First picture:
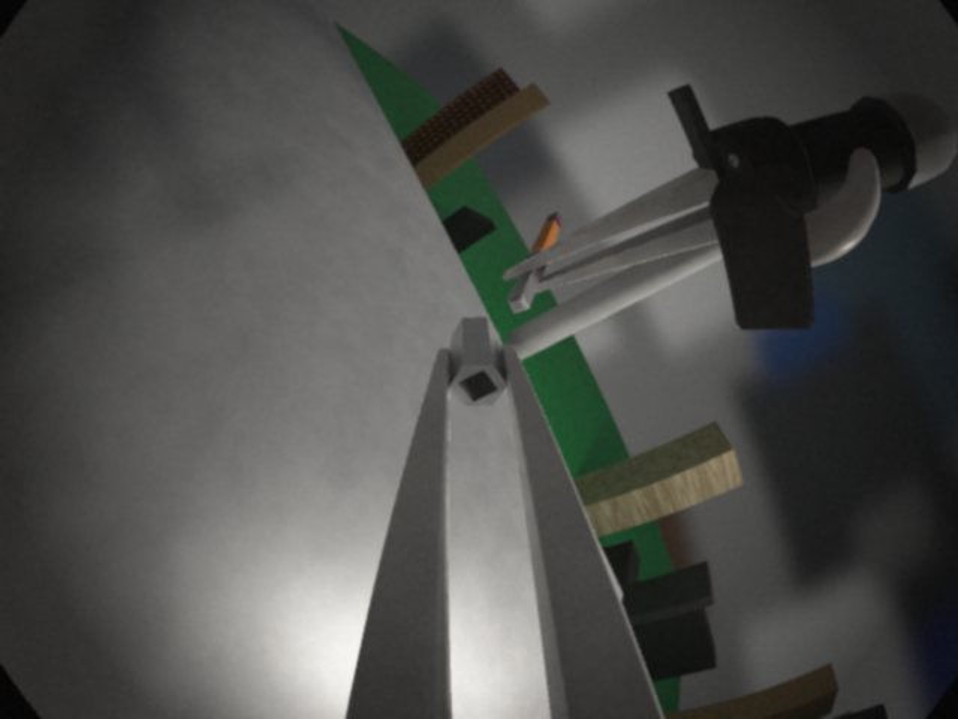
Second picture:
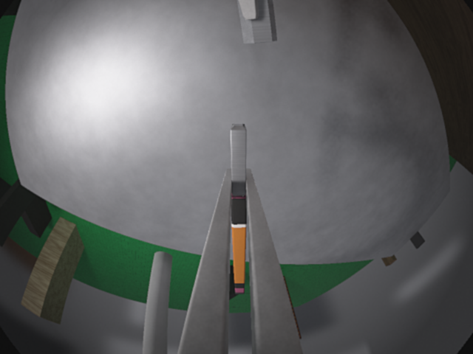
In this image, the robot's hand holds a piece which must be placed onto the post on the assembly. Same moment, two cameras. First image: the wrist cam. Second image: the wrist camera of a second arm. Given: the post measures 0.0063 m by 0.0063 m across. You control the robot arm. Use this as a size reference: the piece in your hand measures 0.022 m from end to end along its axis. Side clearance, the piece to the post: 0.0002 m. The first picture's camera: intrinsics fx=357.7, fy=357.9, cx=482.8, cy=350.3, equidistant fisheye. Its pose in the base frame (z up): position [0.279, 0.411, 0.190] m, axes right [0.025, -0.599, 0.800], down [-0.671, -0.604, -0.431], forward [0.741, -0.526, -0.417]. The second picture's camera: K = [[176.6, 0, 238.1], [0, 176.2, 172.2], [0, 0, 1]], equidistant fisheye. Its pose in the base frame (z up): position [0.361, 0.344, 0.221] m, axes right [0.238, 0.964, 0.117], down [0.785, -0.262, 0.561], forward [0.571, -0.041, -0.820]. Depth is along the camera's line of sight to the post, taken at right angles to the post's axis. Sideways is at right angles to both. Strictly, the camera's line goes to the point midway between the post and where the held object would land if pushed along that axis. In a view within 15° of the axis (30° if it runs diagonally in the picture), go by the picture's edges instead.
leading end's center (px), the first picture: (475, 335)
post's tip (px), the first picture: (517, 305)
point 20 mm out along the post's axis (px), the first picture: (504, 333)
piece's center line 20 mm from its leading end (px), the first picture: (478, 380)
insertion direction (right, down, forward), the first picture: [0.28, -0.55, 0.79]
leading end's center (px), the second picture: (260, 42)
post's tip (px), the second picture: (238, 124)
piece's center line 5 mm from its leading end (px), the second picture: (259, 30)
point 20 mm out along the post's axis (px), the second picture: (237, 75)
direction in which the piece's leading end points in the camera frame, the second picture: [0.14, 0.71, 0.69]
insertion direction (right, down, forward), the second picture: [0.01, 0.89, 0.45]
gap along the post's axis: 34 mm
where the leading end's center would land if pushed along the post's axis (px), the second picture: (260, 124)
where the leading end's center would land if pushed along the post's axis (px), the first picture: (503, 285)
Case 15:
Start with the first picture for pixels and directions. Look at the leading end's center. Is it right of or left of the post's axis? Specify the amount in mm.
left, 8 mm
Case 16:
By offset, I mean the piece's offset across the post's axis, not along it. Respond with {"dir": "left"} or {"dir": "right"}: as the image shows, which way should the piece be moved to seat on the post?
{"dir": "right"}
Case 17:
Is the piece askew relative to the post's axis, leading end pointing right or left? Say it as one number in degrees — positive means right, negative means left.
-17
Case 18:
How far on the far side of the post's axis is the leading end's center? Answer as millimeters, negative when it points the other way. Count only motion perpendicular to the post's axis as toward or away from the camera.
-5
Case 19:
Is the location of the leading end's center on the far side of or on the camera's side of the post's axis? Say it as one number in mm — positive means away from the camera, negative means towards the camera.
-5
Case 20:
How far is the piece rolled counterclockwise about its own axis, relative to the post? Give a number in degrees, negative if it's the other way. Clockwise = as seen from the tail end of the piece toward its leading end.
1
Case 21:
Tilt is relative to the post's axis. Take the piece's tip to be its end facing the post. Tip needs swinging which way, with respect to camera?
Toward the camera.
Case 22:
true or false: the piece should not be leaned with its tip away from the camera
true
